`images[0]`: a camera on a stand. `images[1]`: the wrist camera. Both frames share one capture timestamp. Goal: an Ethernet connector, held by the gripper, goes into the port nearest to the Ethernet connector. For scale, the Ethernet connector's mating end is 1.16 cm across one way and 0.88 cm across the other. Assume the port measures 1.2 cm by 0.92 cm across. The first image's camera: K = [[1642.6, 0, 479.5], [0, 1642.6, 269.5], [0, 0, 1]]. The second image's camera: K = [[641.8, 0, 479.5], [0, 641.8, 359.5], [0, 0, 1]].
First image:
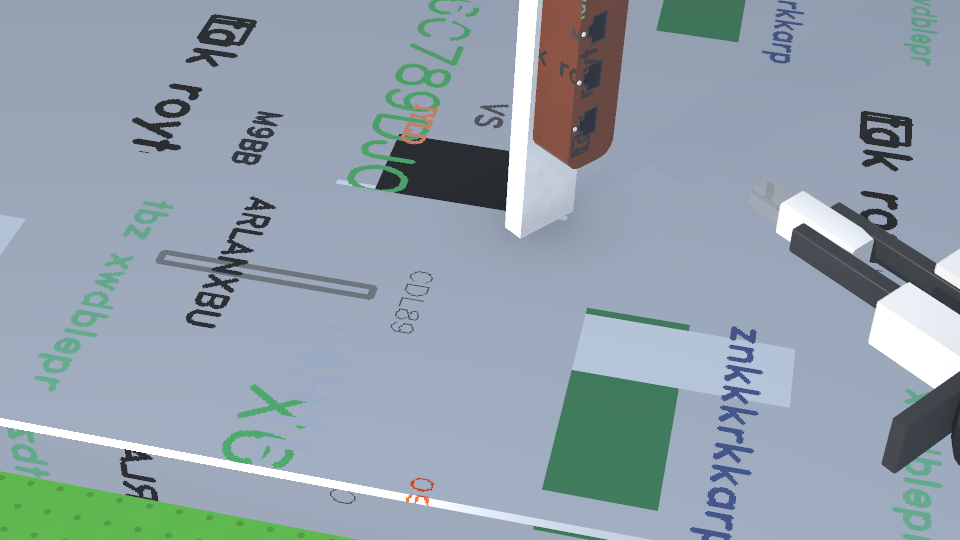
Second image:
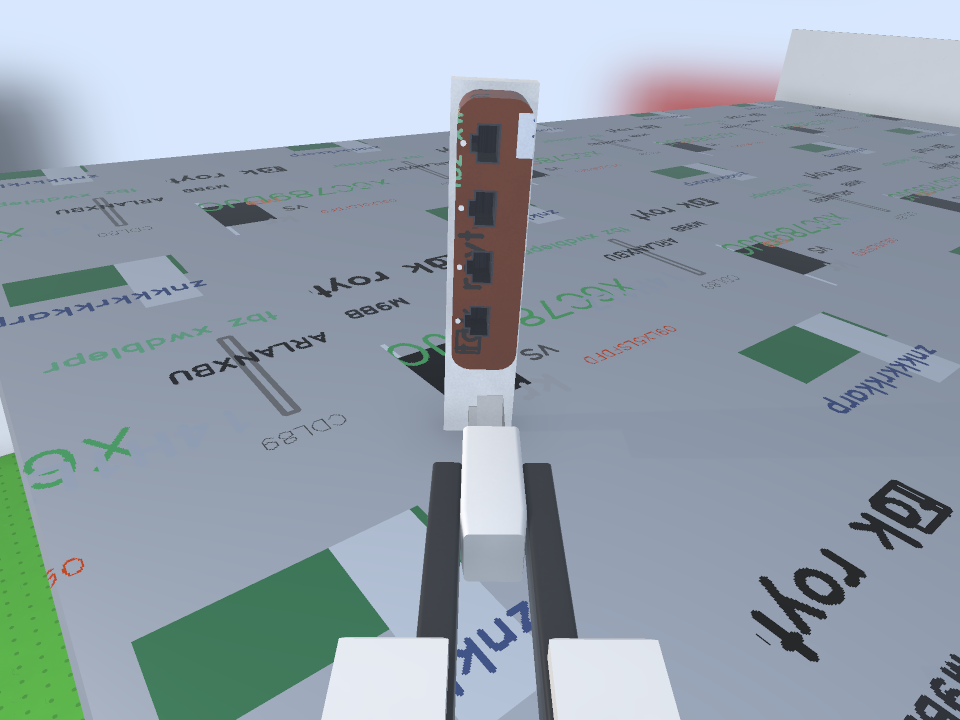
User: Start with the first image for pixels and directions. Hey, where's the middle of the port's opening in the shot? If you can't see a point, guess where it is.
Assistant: [594, 75]

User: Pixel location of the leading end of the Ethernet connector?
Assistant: [758, 191]

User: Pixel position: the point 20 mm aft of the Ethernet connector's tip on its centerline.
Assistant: [799, 217]

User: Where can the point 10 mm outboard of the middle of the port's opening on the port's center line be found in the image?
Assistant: [611, 86]

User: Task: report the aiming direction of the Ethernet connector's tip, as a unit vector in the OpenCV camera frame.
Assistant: [-0.64, -0.51, 0.57]

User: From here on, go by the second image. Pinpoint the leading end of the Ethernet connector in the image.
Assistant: [489, 413]

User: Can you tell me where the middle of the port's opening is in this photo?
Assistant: [482, 267]

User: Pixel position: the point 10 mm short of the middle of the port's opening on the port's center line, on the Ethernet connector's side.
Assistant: [482, 277]

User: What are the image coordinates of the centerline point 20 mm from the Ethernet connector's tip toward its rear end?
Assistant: [490, 462]

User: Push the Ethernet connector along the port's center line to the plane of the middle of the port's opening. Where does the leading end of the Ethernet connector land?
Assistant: [482, 281]

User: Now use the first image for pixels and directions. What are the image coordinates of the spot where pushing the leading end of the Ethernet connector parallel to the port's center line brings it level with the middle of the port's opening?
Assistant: [593, 86]

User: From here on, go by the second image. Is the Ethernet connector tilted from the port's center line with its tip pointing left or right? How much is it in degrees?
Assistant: 1 deg right

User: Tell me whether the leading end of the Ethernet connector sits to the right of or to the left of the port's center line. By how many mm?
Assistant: 0.3 mm left

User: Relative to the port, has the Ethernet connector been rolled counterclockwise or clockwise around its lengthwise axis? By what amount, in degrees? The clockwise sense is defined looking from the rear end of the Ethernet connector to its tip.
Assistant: 2 deg counterclockwise

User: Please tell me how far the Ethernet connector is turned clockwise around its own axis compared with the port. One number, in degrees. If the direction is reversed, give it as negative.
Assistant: -2

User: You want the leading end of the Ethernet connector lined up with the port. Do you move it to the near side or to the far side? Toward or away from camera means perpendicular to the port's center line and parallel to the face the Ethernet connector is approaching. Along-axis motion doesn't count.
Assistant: near side

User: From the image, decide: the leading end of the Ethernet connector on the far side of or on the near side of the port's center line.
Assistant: far side

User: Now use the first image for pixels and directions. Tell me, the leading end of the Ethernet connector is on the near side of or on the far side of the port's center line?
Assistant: far side

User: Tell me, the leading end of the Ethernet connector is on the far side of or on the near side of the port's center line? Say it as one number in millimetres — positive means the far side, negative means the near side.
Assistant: 3.7
